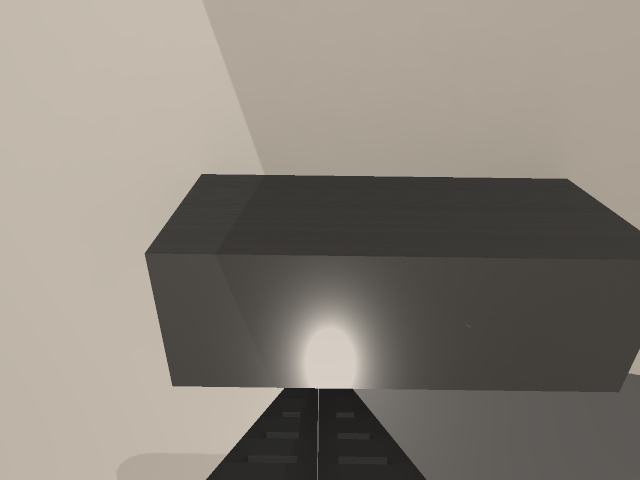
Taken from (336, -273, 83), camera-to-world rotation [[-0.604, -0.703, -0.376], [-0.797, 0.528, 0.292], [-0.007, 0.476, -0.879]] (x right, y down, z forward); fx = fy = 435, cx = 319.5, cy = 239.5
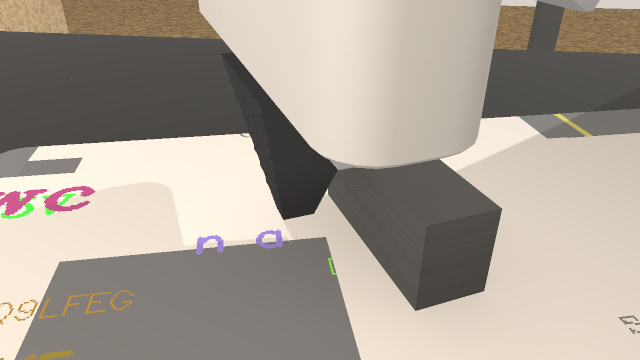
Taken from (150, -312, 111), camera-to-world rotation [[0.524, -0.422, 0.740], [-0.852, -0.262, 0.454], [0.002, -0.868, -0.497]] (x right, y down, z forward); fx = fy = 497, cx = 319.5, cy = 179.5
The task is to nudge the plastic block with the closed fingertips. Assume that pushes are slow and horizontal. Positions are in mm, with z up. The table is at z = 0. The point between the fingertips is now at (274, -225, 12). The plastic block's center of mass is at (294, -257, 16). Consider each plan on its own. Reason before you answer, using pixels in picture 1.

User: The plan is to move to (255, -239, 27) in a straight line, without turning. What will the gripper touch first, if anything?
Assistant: Path of the gripper's tip: (318, 390) to (425, 470)
Height above the table: 12 mm to 27 mm
Nothing is in the way.
Answer: Nothing

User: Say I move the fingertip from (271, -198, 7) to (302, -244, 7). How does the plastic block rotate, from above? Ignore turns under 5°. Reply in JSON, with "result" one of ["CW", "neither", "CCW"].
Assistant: Center of mass: (389, 272)
Path: (242, 427) to (309, 256)
Looking along the push, its line passes 14 mm left of the center of mass.
Pushing on the left turns it clockwise.
Answer: {"result": "CW"}

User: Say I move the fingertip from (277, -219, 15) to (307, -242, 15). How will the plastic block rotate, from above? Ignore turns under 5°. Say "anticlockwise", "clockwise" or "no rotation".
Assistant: Center of mass: (389, 272)
Path: (286, 408) to (280, 263)
Looking along the push, its line passes 20 mm left of the center of mass.
Pushing on the left turns it clockwise.
Answer: clockwise

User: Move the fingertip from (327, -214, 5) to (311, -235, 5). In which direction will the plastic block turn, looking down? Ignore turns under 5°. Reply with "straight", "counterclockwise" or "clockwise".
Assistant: Center of mass: (389, 272)
Path: (119, 238) to (248, 240)
The line of the push goes through the center of mass.
That leaves almost no lever to turn it.
Answer: straight

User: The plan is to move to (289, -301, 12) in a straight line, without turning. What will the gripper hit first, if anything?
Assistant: Path of the gripper's tip: (318, 390) to (629, 140)
Height above the table: 12 mm to 12 mm
After 16 mm, a finger hits the plastic block at (373, 387).
Answer: The plastic block
